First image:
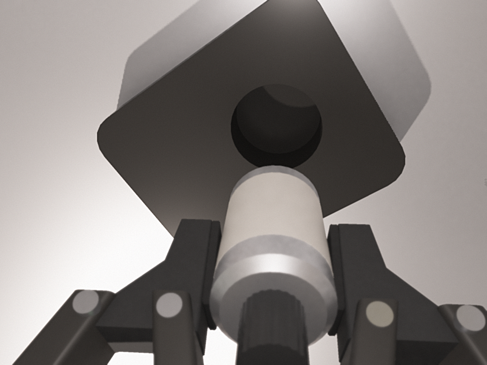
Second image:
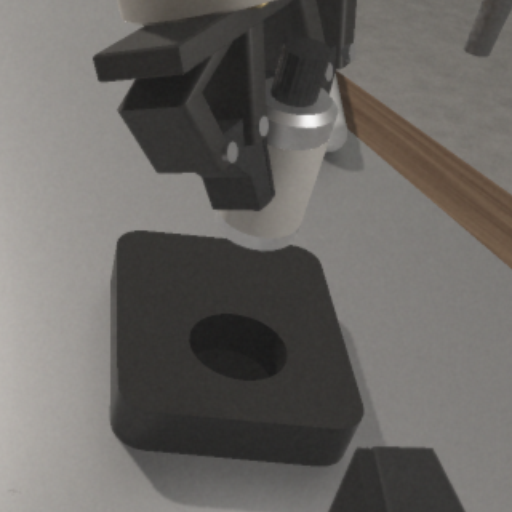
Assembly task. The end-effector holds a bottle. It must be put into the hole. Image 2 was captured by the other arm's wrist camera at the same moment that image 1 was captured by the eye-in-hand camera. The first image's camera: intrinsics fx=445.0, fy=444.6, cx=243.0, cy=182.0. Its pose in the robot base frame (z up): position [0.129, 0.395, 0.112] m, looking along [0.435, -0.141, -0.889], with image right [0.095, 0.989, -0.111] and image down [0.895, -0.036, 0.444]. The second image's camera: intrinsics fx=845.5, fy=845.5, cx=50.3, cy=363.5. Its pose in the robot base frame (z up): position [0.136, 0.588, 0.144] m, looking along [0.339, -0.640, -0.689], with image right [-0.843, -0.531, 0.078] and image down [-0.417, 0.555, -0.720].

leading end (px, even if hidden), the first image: [274, 203]
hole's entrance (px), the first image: [276, 129]
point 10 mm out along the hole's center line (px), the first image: [274, 140]
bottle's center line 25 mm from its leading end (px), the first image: [273, 260]
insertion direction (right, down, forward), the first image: [0.11, -0.44, 0.89]
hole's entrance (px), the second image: [238, 345]
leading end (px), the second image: [254, 230]
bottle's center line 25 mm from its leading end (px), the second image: [277, 152]
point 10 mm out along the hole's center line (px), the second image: [245, 321]
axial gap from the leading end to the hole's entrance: 41.6 mm
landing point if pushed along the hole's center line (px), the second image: [221, 341]
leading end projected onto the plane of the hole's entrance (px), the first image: [280, 143]
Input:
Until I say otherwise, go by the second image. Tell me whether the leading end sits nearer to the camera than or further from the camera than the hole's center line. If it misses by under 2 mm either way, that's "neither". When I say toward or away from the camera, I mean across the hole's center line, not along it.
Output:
neither
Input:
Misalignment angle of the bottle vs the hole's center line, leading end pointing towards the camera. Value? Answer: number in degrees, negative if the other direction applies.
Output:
-3
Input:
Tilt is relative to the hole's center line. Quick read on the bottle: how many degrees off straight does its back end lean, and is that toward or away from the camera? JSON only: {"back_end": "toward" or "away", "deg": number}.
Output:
{"back_end": "toward", "deg": 3}
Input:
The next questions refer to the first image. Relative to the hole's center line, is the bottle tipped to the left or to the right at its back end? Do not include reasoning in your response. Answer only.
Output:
right
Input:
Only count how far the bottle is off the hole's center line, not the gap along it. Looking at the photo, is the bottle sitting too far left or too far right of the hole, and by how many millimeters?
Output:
Too far right, 2.0 mm
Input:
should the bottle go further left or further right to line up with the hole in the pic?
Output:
further left
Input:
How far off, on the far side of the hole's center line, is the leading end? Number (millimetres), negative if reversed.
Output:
4.8
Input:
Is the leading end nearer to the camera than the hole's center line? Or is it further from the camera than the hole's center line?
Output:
further
